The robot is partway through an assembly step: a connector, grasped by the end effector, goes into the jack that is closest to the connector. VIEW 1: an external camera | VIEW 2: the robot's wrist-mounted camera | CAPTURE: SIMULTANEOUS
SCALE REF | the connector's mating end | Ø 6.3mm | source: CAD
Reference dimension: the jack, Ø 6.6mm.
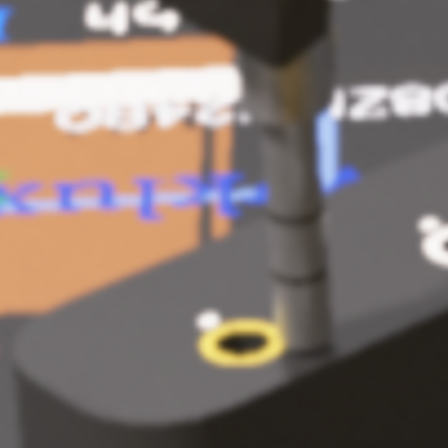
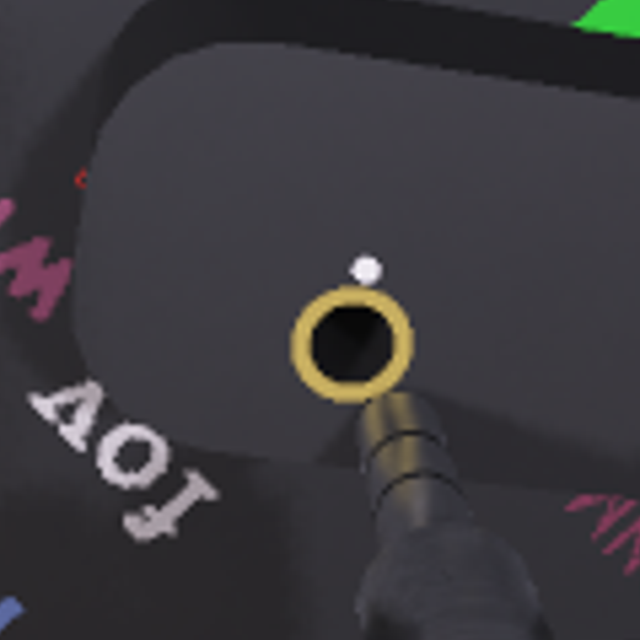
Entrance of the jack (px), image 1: x=242, y=343
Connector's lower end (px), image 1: x=305, y=342
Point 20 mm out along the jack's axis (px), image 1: x=233, y=182
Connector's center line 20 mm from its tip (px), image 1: x=294, y=183
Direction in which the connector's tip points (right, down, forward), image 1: [0.03, 0.91, 0.42]
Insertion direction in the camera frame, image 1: [0.01, 0.92, 0.40]
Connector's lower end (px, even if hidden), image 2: x=397, y=425
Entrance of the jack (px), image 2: x=352, y=344
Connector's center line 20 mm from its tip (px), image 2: x=426, y=534
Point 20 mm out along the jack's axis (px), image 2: x=383, y=442
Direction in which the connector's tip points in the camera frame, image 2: [-0.14, -0.20, 0.97]
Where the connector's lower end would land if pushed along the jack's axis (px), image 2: x=395, y=422
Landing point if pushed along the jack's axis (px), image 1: x=305, y=347
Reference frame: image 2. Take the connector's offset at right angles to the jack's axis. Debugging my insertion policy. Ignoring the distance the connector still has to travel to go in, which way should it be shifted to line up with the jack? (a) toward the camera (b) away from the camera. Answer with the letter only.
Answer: a
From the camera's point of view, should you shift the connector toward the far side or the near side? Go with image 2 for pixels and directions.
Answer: The near side
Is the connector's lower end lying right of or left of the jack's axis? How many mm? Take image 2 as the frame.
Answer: Right, 1.3 mm
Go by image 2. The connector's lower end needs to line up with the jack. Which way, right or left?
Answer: Left
